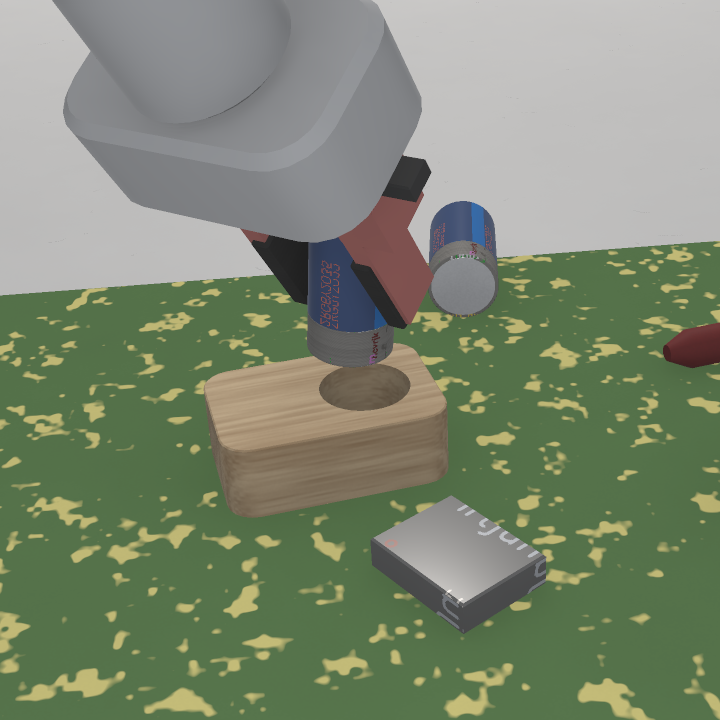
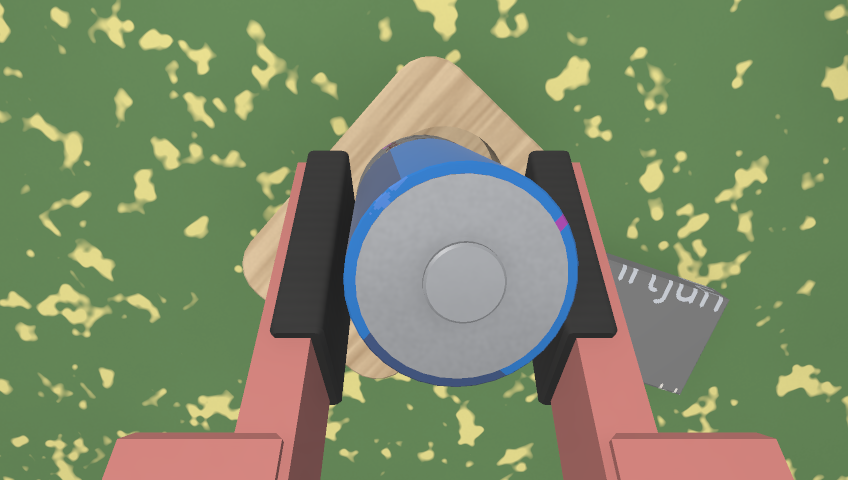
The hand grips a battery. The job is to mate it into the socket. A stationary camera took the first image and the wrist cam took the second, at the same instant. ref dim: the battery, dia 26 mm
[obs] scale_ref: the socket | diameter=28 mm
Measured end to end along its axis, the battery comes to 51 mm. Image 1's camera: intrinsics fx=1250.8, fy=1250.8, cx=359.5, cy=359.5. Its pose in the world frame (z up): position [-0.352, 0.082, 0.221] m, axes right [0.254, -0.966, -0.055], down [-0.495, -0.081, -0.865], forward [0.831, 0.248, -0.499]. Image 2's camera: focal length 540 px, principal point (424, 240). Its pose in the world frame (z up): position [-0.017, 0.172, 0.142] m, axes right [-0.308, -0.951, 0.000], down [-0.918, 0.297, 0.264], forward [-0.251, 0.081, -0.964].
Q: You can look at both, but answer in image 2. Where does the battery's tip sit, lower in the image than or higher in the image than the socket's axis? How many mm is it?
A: 0 mm

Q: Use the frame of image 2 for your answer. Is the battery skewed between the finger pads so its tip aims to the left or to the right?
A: left

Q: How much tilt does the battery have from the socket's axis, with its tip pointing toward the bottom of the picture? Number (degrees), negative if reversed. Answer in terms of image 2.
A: 1

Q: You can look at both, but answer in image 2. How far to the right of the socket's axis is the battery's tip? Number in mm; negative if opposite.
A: -5

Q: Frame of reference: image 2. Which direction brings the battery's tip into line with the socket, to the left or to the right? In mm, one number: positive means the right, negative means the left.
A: 5

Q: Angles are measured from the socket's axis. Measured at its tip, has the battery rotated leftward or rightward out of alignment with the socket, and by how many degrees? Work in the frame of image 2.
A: Leftward, 5°

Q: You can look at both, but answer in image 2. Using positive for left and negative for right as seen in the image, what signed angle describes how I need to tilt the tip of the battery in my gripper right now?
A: -5°
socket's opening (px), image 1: (364, 386)
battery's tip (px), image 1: (350, 345)
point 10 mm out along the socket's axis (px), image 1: (362, 357)
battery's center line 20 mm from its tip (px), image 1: (352, 287)
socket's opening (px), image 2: (442, 190)
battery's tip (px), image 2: (422, 201)
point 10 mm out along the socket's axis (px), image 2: (444, 199)
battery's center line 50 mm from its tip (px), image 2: (463, 280)
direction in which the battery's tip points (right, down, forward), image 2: [-0.09, -0.24, 0.97]
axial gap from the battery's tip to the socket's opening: 13 mm
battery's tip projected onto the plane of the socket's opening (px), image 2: (422, 189)
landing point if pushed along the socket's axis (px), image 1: (352, 382)
